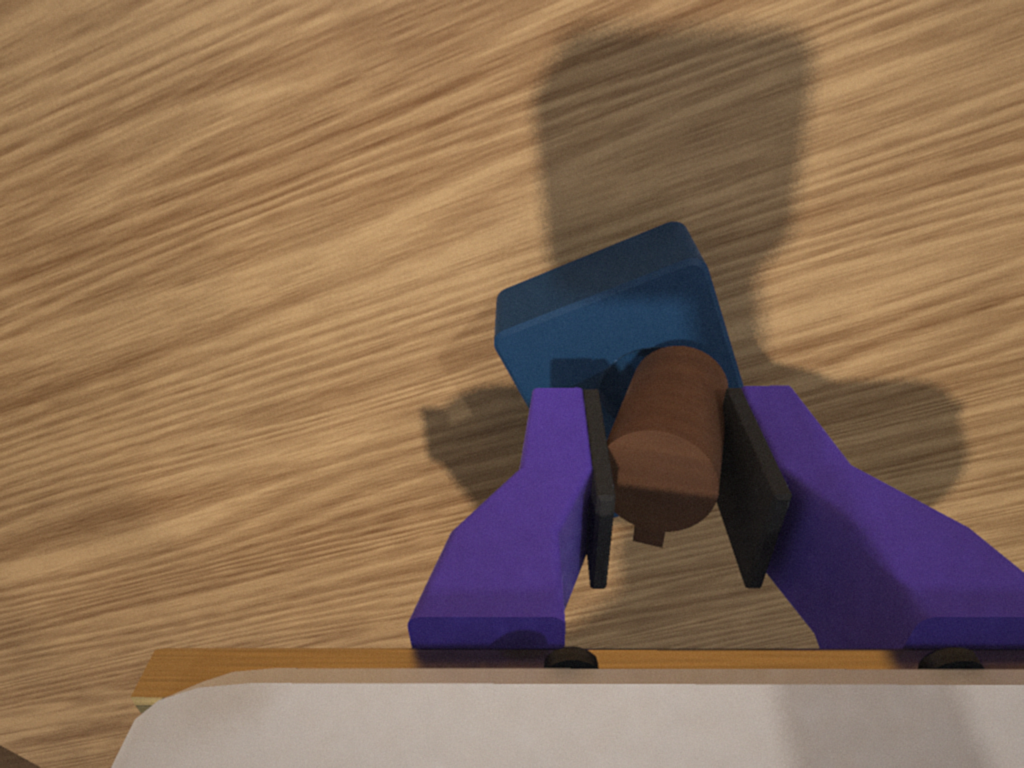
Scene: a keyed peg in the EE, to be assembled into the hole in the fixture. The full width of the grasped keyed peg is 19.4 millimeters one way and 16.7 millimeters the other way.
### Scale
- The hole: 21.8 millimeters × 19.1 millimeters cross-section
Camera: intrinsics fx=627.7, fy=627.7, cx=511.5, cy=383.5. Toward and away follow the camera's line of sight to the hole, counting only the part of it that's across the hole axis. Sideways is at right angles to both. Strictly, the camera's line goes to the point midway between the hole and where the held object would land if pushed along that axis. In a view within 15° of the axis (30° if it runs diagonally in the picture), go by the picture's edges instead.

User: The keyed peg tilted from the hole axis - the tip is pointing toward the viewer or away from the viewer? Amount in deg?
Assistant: Away, 16°

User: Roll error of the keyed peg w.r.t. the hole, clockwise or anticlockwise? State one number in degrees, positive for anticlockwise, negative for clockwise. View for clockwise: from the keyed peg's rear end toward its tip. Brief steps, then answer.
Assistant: Across its tip, its midline runs from x=632, y=381 to x=727, y=396
Matched to the hole, that would run from x=634, y=398 to x=726, y=379
So it's rolled about 23° clockwise
So: -23

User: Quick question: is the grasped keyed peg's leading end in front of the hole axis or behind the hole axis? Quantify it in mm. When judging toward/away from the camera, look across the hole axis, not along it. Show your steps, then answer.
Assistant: Tip at x=679, y=389, hole at x=649, y=391
Gap along the axis ≈ 6.7 mm
Pushed straight in, it lands at x=671, y=367
Its miss has a component of 17.0 px toward the viewer
Scale that way ≈ 4.14 px/mm
Offset = 17.0 / 4.14 = 4.1 mm
So: In front, 4.1 mm

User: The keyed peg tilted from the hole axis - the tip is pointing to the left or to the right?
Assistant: Right

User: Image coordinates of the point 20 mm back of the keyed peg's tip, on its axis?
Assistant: x=664, y=446

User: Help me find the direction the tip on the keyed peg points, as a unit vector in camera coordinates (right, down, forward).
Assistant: [0.33, -0.43, 0.84]
